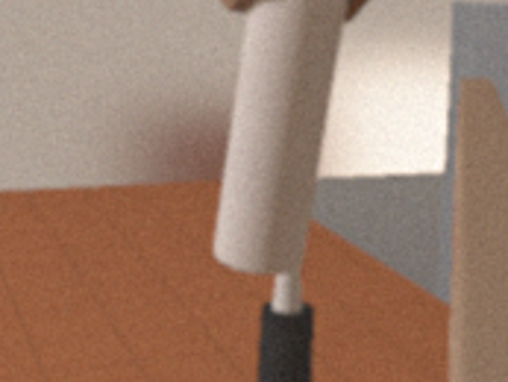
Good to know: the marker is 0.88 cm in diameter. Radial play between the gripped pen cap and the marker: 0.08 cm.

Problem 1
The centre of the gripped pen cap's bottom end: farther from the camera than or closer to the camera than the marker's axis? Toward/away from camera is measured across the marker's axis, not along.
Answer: Closer
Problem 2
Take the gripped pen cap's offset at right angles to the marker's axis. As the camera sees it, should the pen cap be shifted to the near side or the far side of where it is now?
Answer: the far side
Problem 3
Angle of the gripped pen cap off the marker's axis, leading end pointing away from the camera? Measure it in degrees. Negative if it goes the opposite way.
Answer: +7.9
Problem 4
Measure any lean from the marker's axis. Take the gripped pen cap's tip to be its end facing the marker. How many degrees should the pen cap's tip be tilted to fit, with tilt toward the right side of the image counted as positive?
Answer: 7.0°
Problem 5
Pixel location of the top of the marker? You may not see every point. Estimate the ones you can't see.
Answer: (289, 248)
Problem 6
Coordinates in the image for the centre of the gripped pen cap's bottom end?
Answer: (258, 256)
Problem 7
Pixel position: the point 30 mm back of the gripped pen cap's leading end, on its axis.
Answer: (290, 49)
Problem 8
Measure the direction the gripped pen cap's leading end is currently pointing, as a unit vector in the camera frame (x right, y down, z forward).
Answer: [-0.18, 0.94, 0.29]
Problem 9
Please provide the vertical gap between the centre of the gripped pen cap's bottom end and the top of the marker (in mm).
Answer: 1.2 mm
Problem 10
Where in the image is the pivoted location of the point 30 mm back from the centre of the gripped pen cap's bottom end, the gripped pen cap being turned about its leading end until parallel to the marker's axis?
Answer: (263, 42)
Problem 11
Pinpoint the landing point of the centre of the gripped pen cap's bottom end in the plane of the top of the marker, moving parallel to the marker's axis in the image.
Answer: (257, 265)
